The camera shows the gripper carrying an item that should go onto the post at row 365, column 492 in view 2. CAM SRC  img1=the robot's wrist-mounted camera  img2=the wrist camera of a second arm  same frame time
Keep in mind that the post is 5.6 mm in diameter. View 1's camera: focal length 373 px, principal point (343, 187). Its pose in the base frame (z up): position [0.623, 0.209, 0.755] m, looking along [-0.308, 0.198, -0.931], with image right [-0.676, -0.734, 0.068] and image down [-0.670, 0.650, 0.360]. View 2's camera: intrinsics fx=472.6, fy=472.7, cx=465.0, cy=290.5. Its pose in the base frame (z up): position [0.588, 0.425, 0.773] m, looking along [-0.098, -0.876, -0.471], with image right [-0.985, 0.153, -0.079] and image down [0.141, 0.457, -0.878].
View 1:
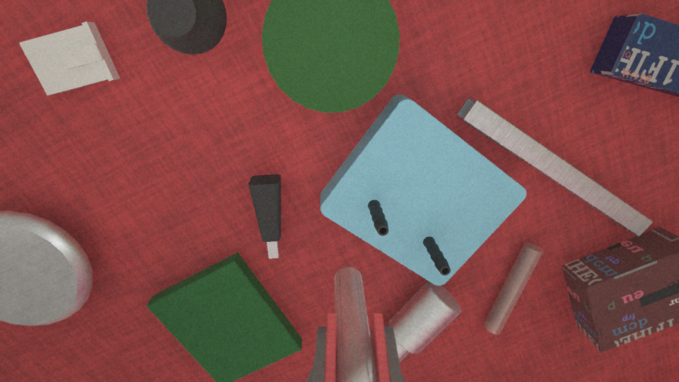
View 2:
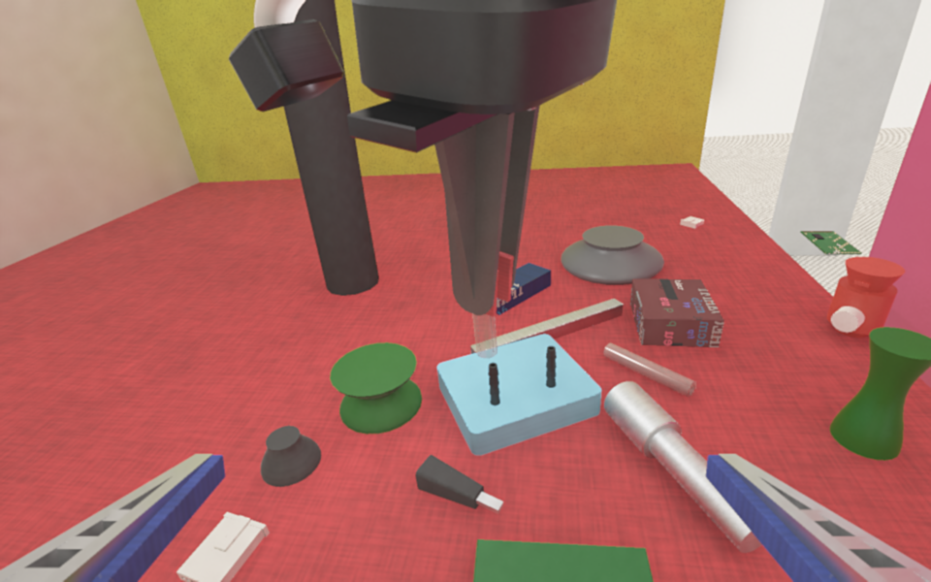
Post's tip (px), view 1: (383, 230)
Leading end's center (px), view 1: (348, 278)
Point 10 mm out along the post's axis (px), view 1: (387, 243)
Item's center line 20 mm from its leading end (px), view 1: (351, 318)
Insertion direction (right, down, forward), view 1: [-0.07, -0.36, 0.93]
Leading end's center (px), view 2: (487, 352)
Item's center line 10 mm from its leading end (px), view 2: (485, 334)
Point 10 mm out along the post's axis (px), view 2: (491, 348)
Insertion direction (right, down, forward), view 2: [0.08, 0.88, 0.47]
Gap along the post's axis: 19.8 mm
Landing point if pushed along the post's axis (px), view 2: (489, 386)
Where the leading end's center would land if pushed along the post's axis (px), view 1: (344, 248)
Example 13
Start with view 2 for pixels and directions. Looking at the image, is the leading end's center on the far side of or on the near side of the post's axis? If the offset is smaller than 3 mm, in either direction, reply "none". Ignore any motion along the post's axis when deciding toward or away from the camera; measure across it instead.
Near side
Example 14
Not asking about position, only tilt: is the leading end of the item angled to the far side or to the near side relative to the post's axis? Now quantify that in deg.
1.2 degrees to the far side
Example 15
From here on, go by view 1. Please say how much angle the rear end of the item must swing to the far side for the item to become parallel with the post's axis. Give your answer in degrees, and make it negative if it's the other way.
0.7
